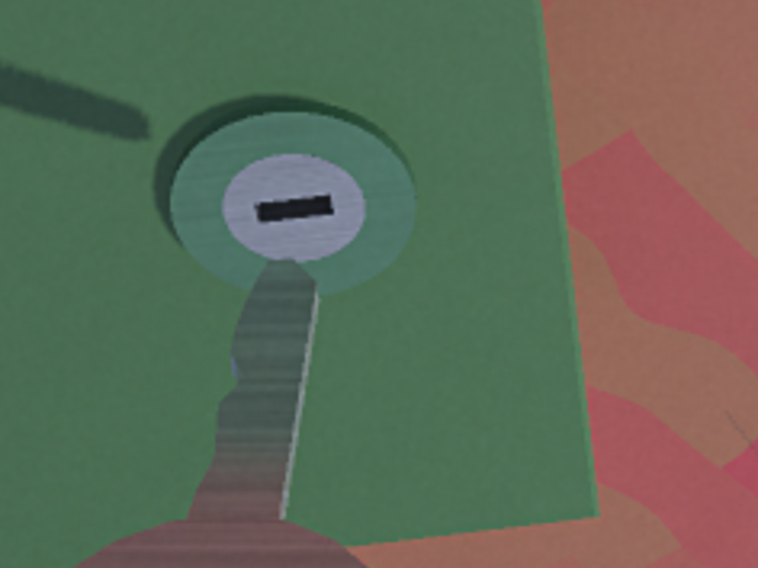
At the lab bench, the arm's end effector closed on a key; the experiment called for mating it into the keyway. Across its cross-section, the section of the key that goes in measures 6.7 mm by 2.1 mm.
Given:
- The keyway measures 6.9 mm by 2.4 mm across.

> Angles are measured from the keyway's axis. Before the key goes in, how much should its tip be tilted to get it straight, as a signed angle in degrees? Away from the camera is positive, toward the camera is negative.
-3°

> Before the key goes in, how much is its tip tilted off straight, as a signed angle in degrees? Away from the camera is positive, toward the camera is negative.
+3°

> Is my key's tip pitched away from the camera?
Yes.

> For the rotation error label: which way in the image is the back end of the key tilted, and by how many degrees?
Left, 4°

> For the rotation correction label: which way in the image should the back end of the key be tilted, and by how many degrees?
Right, 4°

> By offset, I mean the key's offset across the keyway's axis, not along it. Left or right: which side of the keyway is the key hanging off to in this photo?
left

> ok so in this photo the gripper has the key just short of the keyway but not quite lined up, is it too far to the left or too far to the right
too far to the left

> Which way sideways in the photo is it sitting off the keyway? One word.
left

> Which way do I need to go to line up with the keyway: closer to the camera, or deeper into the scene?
Deeper into the scene.

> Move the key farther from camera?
Yes

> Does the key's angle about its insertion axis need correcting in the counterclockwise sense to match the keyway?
Yes.

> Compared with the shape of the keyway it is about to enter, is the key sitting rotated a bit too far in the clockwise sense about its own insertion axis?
Yes
